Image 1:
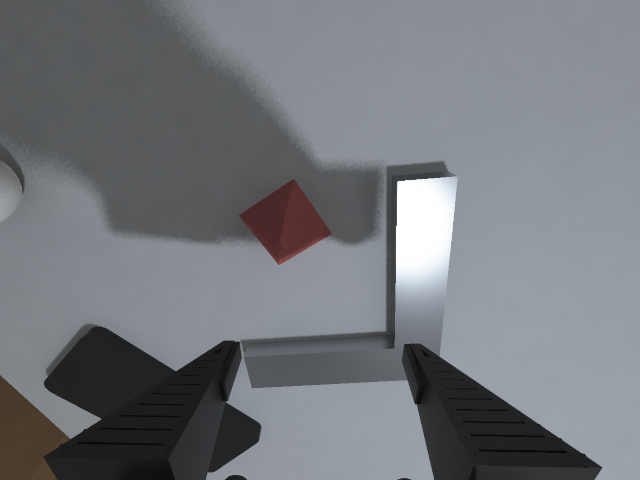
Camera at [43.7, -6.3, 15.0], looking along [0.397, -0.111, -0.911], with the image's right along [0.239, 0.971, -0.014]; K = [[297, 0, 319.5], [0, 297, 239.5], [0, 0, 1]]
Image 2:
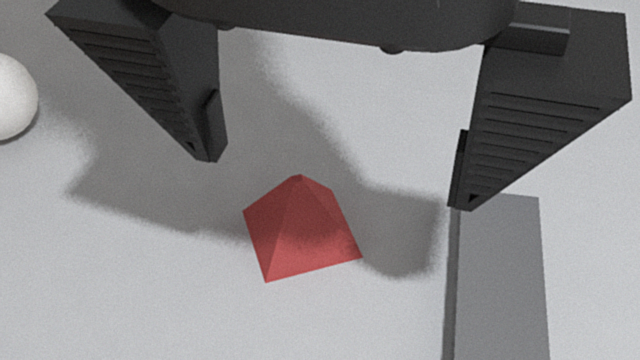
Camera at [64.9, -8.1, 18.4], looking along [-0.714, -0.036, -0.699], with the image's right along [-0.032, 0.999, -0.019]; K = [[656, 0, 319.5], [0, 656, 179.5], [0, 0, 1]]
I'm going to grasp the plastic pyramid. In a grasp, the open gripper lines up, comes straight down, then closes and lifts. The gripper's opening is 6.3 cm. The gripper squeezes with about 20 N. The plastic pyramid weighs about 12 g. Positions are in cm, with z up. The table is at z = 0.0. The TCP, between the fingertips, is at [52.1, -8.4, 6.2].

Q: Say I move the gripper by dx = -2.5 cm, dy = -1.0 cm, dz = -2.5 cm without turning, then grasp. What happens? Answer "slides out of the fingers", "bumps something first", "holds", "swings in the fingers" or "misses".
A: misses

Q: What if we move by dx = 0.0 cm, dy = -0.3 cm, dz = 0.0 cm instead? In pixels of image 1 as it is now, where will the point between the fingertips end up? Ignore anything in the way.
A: [314, 351]

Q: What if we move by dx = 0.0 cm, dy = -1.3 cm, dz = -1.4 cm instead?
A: [292, 331]
